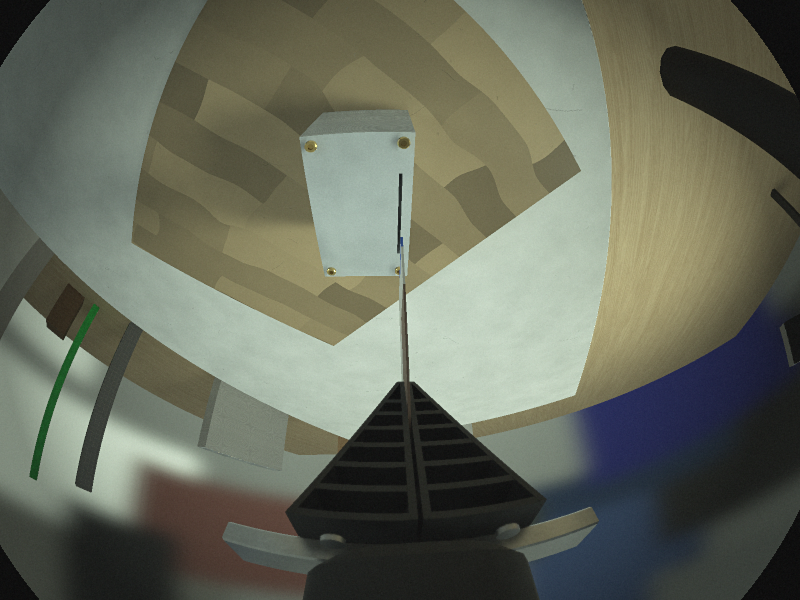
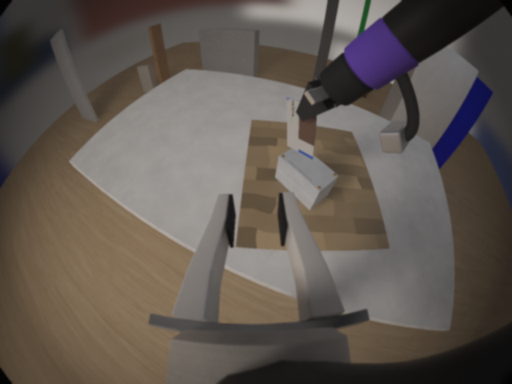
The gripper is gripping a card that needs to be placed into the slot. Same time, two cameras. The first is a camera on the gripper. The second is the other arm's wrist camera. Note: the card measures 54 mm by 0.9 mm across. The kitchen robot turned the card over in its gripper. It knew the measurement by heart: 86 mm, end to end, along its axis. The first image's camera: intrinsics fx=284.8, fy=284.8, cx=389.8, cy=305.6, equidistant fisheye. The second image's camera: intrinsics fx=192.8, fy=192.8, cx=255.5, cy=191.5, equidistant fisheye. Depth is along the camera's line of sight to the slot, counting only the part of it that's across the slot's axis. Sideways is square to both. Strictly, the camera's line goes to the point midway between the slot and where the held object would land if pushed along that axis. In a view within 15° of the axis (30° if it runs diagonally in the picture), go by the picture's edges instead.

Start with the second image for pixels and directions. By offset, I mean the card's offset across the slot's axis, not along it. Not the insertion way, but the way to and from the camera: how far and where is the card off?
6.4 mm too far from the camera

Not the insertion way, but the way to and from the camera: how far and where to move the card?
6.4 mm closer to the camera

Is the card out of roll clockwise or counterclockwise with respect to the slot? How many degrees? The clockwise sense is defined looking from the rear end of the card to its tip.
1.0° counterclockwise

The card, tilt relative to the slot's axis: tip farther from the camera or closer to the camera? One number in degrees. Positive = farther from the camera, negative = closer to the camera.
-5.6

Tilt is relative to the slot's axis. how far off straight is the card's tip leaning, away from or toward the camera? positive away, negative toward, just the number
-5.6°

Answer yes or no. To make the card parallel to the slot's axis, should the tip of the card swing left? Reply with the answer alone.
Yes

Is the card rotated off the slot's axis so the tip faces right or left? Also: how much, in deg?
10.0° right

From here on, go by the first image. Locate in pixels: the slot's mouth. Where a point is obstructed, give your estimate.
(399, 216)

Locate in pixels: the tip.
(400, 272)

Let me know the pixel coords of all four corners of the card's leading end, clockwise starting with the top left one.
(400, 238), (402, 238), (400, 297), (398, 297)

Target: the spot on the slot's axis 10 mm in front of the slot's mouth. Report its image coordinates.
(400, 226)

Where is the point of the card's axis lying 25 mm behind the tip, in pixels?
(402, 316)

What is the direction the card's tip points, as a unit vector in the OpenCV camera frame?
[-0.02, -0.88, 0.48]

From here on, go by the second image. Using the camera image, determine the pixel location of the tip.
(299, 152)

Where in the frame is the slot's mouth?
(300, 170)

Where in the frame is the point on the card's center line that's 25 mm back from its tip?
(300, 139)

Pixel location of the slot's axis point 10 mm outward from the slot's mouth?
(301, 166)

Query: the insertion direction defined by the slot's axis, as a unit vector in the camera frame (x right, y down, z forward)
[-0.03, 0.56, 0.83]

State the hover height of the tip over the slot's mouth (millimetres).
34.2

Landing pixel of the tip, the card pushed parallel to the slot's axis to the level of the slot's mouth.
(295, 166)

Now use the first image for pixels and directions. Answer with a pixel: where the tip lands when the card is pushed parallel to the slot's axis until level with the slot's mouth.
(398, 233)
